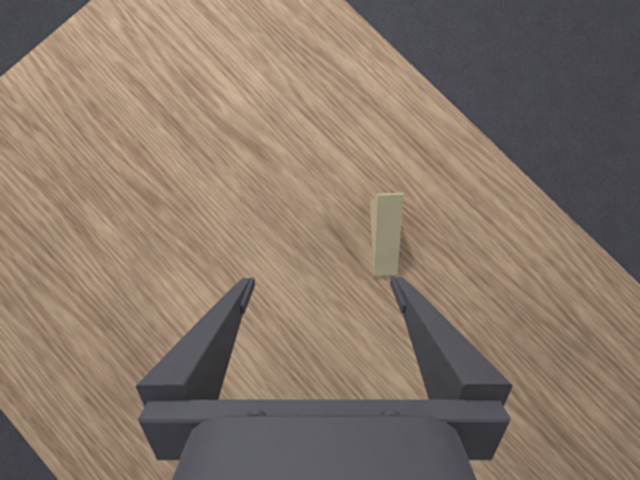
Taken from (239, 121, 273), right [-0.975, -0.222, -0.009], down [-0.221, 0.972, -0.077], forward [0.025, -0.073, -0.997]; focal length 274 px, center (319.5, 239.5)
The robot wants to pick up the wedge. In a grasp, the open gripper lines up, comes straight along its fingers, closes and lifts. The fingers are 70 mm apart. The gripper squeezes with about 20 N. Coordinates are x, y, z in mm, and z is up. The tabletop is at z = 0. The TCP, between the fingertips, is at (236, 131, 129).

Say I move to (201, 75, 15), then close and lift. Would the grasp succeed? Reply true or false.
true
